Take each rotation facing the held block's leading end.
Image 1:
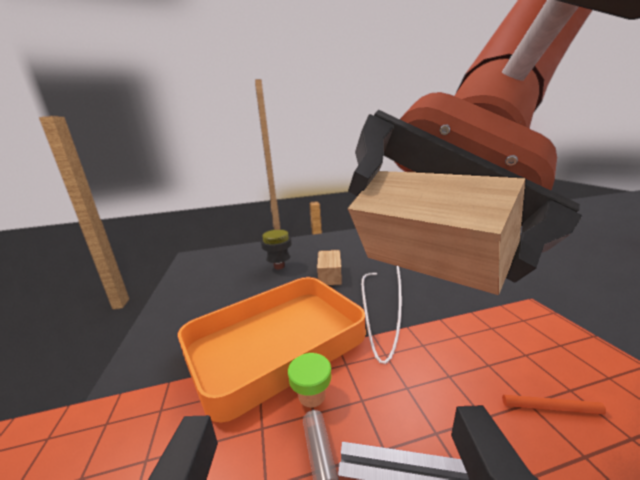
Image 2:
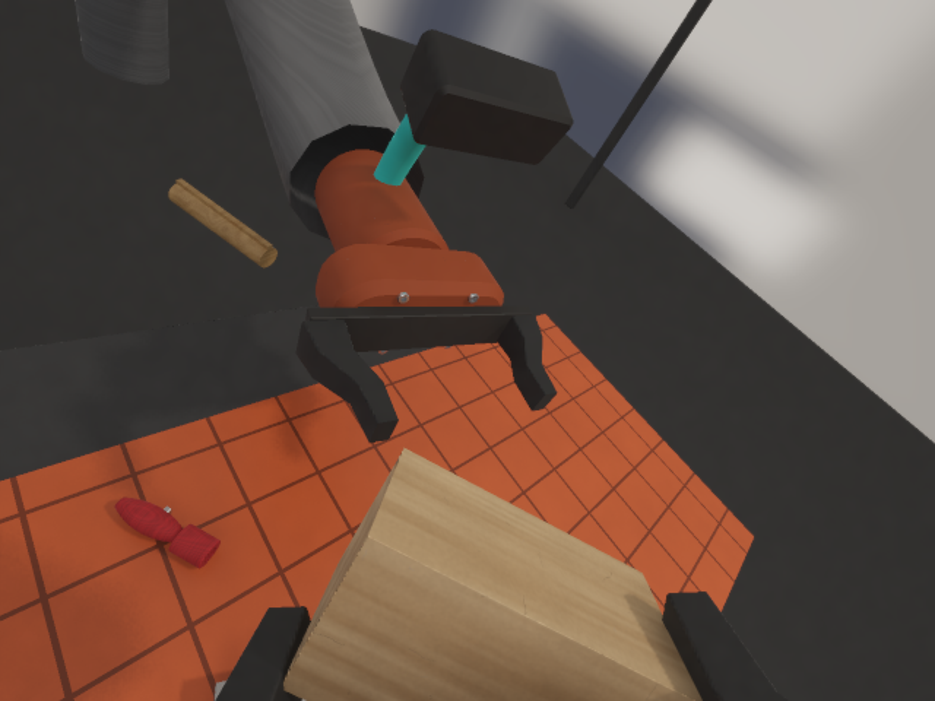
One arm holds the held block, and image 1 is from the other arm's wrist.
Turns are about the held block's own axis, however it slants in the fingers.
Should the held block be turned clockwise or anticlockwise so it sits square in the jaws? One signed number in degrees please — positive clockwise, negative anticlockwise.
+32
